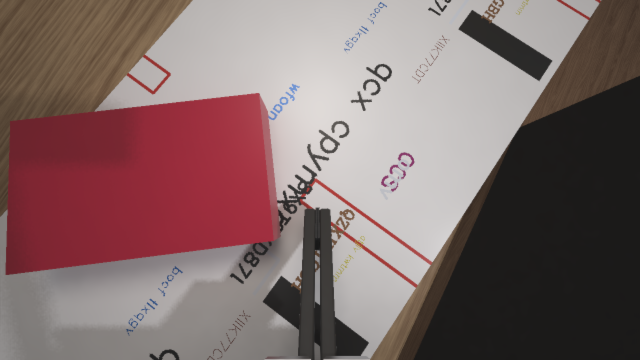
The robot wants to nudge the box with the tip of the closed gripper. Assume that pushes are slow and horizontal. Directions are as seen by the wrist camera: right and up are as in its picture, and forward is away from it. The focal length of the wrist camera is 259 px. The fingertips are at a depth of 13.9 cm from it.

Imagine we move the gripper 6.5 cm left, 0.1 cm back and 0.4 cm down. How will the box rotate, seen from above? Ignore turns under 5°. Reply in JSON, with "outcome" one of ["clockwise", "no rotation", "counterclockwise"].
{"outcome": "clockwise"}

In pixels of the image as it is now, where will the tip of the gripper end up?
(195, 222)

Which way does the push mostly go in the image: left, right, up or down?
left
